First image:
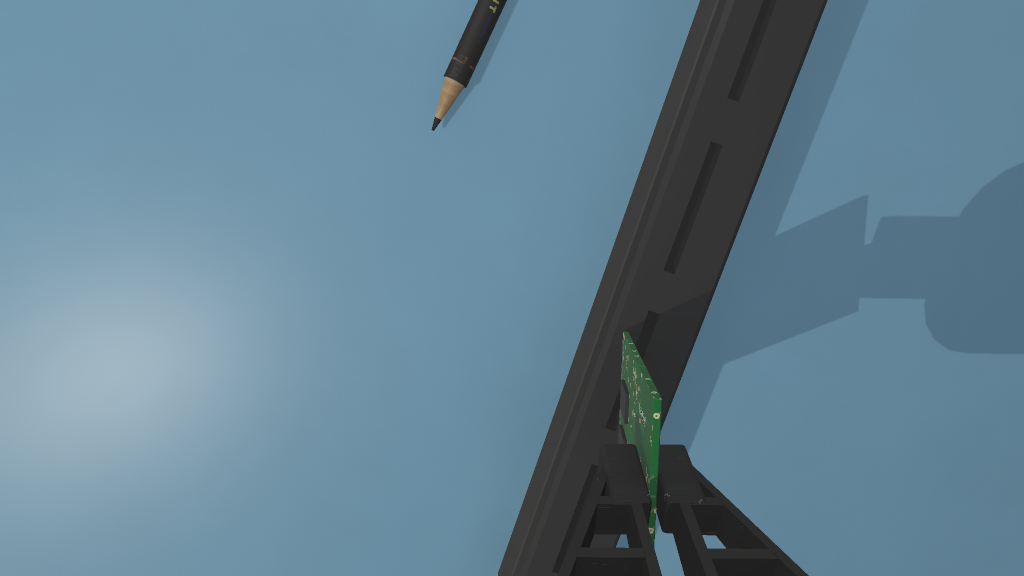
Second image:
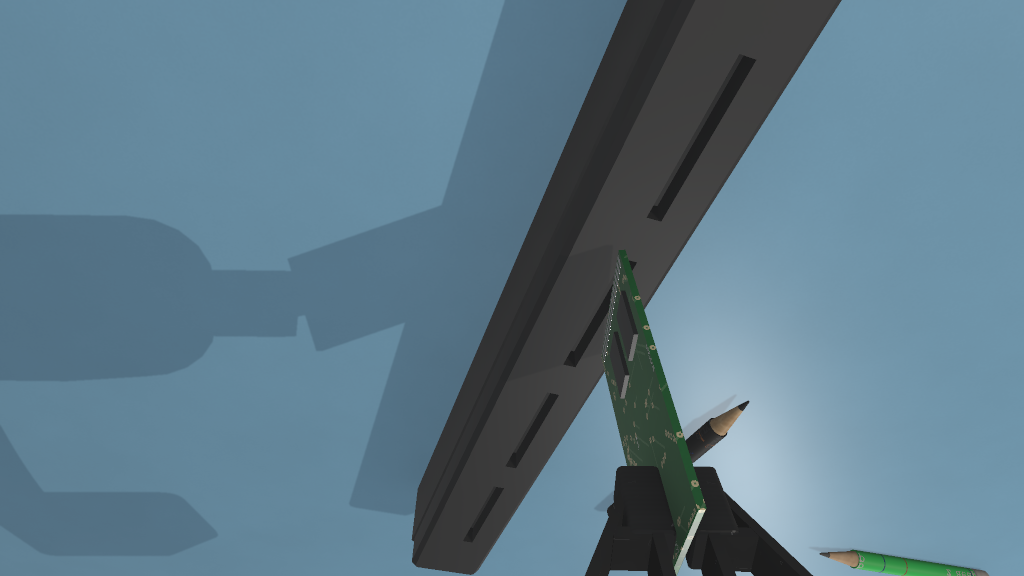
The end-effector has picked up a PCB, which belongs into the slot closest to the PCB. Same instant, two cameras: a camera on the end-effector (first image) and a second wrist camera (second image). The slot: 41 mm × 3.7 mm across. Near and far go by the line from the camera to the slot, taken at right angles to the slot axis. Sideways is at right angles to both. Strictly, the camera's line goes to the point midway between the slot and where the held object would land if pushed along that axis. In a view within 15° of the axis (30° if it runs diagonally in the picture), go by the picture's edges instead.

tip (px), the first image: [623, 391]
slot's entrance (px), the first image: [632, 372]
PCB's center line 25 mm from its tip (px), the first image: [631, 419]
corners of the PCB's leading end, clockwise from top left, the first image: [623, 331], [628, 331], [623, 449], [618, 449]
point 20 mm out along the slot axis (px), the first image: [646, 393]
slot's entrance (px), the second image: [597, 317]
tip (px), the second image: [612, 306]
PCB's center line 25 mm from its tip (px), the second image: [633, 385]
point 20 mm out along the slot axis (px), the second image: [604, 376]
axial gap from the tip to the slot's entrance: 2.0 mm
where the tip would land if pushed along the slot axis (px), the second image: [611, 301]
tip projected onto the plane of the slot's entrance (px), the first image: [621, 389]
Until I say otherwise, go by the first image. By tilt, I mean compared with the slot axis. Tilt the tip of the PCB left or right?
Left
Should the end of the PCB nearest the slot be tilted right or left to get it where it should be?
left
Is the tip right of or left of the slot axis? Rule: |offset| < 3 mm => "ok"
left
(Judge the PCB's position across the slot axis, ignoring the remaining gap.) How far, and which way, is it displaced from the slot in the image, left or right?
5.7 mm left
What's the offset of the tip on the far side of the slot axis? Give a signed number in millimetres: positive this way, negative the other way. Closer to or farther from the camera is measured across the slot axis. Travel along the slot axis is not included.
3.3
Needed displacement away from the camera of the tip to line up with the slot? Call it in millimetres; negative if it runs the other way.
-3.3
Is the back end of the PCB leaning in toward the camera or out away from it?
toward
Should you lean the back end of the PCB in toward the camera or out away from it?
away
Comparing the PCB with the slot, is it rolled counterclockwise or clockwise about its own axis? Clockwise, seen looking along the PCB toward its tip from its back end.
counterclockwise
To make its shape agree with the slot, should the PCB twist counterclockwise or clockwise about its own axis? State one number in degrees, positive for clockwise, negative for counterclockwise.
17
